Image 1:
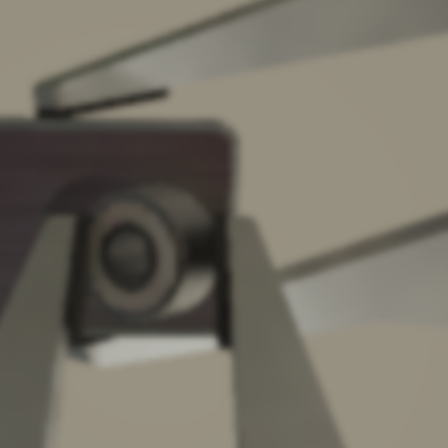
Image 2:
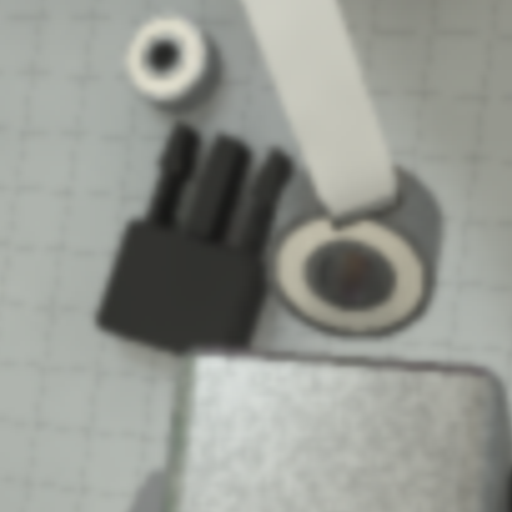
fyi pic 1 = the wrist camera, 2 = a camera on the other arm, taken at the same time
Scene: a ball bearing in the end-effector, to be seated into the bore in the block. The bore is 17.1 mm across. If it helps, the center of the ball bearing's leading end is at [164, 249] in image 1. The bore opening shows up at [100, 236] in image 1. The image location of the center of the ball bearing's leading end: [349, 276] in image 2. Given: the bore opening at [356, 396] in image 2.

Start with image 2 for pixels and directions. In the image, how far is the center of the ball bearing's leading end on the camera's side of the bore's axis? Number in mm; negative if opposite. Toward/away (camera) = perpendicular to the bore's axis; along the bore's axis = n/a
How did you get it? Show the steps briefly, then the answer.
Leading end at [349, 276], bore at [356, 396]
Gap along the axis ≈ 9.9 mm
Pushed straight in, it lands at [339, 376]
Its miss has a component of 17.9 px towards the camera
Scale that way ≈ 2.06 px/mm
Offset = 17.9 / 2.06 = 8.7 mm
Answer: +8.7
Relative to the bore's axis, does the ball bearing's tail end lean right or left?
Right
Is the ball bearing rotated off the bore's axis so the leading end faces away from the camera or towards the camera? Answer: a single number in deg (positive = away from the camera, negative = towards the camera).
-33
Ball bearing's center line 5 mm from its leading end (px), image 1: [142, 254]
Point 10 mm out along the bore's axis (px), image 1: [96, 245]
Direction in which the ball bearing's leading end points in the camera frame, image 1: [0.55, -0.15, 0.82]
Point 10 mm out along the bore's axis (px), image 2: [366, 300]
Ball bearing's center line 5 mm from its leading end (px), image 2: [357, 242]
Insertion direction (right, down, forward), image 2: [-0.10, 0.99, -0.12]
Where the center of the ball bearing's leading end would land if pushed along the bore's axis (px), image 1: [164, 240]
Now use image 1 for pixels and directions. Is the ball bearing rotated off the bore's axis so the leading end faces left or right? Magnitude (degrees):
Right, 33 degrees
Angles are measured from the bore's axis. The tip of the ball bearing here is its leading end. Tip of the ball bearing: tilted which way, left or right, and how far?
33° to the right
